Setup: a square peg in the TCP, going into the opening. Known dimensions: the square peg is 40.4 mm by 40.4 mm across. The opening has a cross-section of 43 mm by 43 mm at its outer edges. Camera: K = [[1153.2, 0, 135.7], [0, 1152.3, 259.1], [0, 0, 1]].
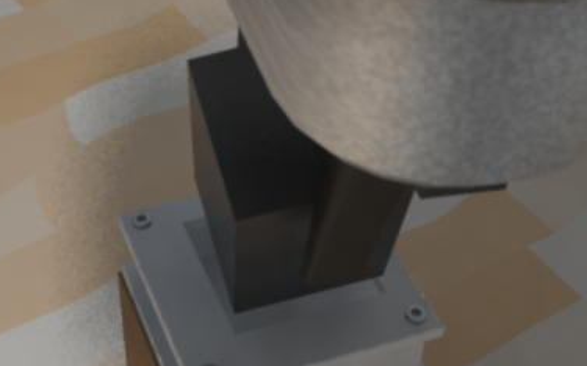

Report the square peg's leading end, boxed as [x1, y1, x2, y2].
[194, 142, 382, 314]
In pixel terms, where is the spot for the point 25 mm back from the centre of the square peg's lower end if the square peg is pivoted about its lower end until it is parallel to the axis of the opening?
[291, 157]
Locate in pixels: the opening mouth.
[281, 256]
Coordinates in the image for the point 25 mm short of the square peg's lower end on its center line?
[291, 188]
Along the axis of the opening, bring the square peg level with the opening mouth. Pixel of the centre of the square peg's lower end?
[284, 255]
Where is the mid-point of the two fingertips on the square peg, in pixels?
[293, 194]
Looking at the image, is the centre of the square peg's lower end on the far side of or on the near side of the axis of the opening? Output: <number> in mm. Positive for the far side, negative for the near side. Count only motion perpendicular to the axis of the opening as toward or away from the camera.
0
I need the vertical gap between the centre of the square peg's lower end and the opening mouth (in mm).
12
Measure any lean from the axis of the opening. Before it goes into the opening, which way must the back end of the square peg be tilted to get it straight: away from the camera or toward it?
The back end must be tilted 22° away from the camera.
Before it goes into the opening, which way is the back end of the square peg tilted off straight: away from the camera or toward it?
The back end is tilted 22° toward the camera.
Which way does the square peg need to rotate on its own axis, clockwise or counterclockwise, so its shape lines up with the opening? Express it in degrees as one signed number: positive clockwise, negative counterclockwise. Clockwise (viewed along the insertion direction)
-5
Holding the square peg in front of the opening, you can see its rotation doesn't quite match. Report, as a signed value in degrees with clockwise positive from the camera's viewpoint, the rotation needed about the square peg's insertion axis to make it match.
-5 degrees
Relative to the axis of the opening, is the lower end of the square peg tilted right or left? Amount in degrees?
1 deg left
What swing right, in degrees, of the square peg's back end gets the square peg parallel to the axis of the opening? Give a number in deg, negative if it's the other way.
-1
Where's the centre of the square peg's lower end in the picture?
[286, 226]
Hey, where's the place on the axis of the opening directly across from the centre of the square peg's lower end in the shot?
[282, 227]
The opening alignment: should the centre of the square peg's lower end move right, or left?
Left
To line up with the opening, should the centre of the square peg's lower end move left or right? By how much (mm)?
1 mm left
